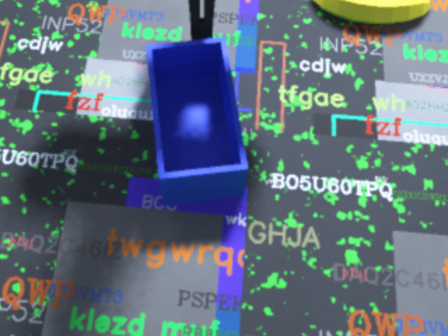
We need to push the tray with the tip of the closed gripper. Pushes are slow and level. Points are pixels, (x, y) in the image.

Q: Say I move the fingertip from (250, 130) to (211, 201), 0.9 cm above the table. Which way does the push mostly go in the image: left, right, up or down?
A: down

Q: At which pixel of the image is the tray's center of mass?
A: (194, 123)

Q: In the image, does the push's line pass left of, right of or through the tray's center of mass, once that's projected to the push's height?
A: Right of it

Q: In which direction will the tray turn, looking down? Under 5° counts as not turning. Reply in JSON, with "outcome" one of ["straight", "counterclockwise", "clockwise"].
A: {"outcome": "clockwise"}
